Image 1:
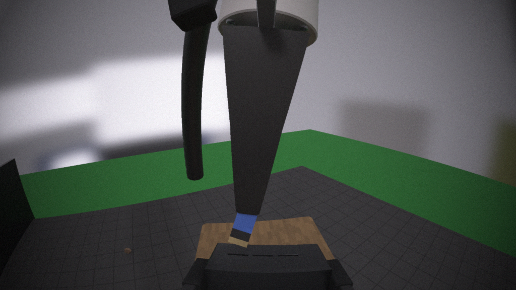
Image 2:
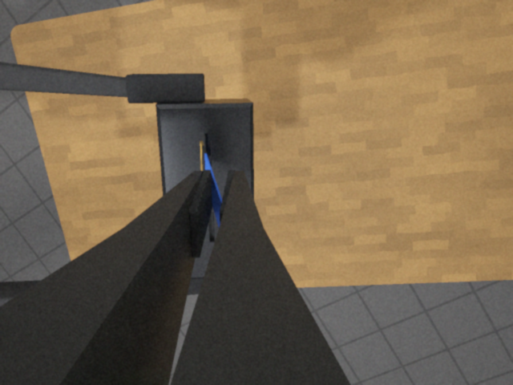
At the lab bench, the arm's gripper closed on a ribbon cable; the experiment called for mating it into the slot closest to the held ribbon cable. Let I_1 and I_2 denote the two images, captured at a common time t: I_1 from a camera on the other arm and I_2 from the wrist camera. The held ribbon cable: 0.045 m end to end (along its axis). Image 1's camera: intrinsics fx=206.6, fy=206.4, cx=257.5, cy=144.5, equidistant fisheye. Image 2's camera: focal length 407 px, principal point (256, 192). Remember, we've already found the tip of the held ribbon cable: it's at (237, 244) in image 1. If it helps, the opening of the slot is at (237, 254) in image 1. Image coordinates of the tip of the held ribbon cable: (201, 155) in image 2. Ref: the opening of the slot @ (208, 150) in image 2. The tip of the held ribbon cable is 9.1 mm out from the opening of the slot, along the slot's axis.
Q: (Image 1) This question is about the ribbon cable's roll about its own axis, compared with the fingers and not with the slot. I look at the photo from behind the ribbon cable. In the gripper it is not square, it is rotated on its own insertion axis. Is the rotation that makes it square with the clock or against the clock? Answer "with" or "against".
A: against
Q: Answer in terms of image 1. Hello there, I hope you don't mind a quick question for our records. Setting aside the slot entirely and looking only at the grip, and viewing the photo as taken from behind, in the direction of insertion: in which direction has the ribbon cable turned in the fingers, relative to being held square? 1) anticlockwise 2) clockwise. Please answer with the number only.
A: 2
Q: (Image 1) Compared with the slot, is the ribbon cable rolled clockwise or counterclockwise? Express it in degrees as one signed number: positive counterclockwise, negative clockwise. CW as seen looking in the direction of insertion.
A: 0
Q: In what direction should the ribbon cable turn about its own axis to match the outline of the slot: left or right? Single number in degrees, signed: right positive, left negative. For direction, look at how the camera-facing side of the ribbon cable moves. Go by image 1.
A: 0
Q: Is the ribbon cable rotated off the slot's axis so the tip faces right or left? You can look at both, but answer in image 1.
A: Left
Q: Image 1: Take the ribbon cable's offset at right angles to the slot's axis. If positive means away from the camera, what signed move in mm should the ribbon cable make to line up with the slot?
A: +3 mm
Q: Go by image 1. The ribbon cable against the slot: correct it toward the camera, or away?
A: away
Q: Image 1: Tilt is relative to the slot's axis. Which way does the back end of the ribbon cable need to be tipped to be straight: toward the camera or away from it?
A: The back end needs to be tipped toward the camera.
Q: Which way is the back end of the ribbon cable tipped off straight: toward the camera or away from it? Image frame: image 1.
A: The back end is tipped away from the camera.
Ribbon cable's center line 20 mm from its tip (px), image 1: (246, 216)
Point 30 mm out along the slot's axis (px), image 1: (237, 213)
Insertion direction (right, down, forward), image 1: [-0.01, 1.00, -0.04]
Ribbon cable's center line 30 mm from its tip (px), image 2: (216, 200)
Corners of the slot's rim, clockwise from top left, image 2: (205, 133), (209, 133), (211, 166), (206, 166)
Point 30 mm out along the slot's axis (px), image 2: (210, 168)
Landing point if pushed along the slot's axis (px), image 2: (201, 150)
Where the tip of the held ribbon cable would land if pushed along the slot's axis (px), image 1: (237, 256)
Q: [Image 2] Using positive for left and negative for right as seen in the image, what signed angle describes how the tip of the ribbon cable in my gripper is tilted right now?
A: 8°
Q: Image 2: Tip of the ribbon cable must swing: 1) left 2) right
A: 2
